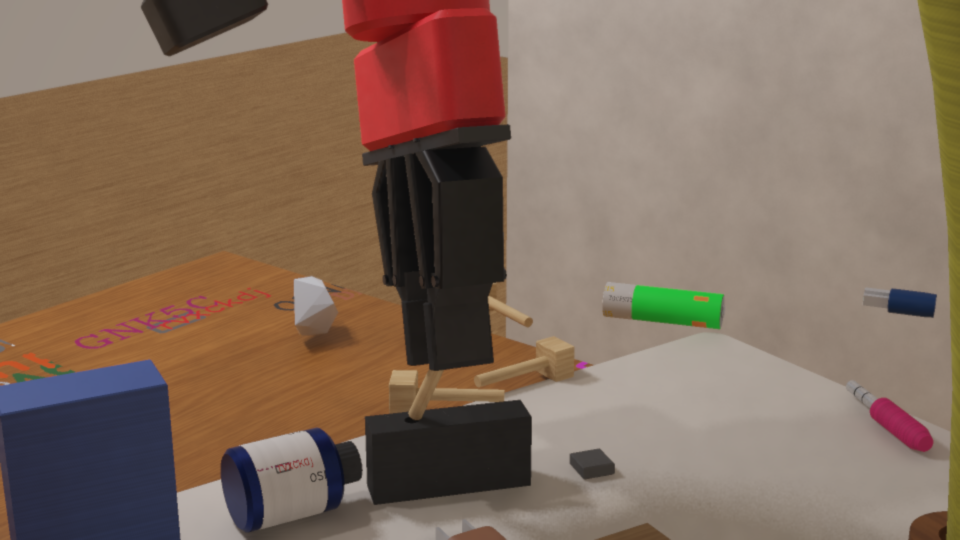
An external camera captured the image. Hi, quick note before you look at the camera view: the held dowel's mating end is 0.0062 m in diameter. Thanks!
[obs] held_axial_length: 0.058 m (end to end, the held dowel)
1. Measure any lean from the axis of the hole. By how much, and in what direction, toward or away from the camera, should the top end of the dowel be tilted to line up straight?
20° away from the camera
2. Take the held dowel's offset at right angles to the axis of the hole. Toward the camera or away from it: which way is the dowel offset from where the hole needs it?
Away
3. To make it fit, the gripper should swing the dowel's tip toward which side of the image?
Right
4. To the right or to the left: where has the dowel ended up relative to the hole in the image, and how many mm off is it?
To the right, 1.5 mm
